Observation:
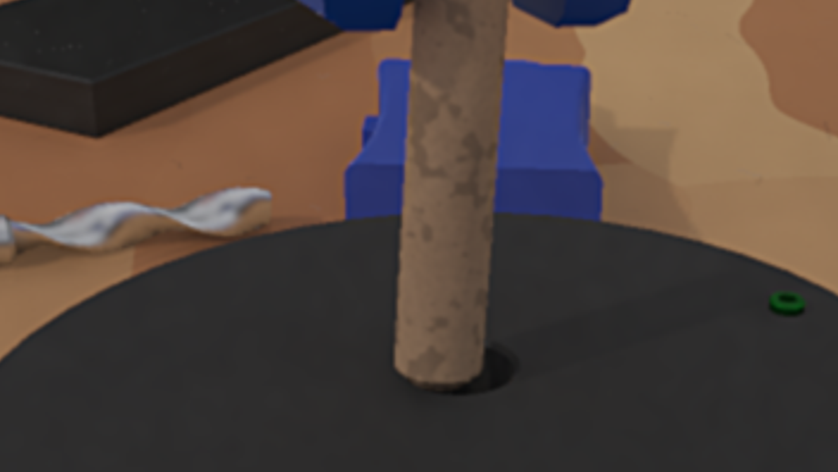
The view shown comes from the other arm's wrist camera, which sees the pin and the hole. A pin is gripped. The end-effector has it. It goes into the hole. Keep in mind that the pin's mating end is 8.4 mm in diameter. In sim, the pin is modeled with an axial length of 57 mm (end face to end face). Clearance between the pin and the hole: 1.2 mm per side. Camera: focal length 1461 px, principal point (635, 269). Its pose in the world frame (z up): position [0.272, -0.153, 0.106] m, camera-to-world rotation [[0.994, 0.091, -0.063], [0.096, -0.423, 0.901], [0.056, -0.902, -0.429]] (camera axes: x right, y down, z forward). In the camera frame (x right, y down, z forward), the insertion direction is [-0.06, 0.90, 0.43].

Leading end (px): (437, 378)
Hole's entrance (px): (460, 365)
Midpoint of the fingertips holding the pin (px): (456, 18)
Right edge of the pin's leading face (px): (465, 379)
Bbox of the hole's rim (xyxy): [406, 339, 514, 392]
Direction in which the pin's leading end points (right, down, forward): [-0.10, 0.93, 0.34]
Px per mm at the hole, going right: 10.1
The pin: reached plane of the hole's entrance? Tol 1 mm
Yes
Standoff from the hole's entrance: 0 mm
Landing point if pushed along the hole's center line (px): (437, 381)
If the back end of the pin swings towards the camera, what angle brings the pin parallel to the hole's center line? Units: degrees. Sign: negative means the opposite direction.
+5
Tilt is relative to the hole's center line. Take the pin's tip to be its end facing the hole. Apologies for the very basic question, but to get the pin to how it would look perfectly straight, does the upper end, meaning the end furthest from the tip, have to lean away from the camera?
No
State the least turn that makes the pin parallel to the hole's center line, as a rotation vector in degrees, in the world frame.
[5, -2, 0]
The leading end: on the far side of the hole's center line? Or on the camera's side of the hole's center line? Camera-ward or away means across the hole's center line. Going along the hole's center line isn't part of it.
Camera's side
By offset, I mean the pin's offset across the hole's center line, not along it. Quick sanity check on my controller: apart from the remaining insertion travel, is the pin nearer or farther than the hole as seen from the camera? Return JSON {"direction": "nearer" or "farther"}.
{"direction": "nearer"}
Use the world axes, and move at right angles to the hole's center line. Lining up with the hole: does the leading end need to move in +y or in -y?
+y
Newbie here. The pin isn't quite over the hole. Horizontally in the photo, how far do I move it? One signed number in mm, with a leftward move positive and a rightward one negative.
-2 mm
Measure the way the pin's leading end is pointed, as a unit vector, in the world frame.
[-0.04, -0.09, -0.99]
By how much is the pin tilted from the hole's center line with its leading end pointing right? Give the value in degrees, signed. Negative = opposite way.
-3
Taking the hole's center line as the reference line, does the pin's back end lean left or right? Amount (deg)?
3° right
